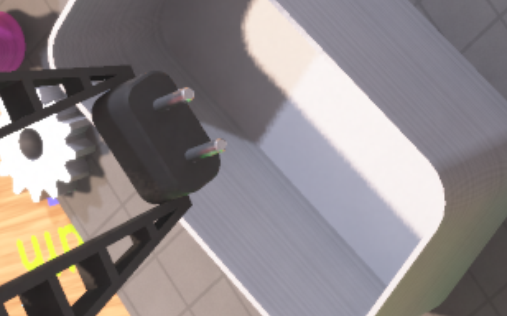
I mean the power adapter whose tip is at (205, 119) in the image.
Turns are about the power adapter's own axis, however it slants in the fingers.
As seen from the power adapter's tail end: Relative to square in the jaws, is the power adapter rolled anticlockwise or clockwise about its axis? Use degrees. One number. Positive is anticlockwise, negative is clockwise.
-10
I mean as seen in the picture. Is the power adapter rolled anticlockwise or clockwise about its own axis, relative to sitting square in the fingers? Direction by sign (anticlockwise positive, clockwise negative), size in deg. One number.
10
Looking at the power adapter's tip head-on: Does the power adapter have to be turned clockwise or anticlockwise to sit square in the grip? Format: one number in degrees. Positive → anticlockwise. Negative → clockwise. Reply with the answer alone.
-10
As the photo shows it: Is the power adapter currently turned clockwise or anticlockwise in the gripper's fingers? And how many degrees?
10° anticlockwise
